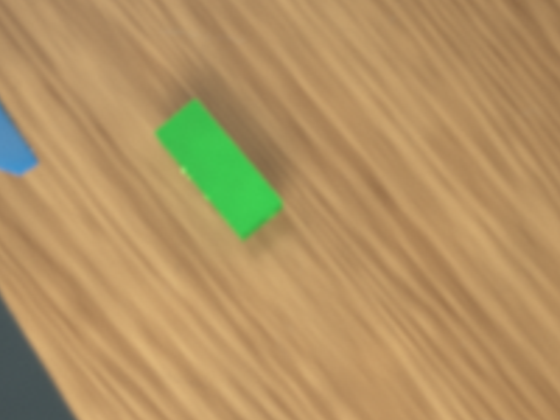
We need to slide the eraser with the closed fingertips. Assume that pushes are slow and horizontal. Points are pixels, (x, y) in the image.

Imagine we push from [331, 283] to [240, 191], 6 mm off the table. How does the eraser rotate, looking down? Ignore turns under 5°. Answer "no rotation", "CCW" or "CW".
no rotation
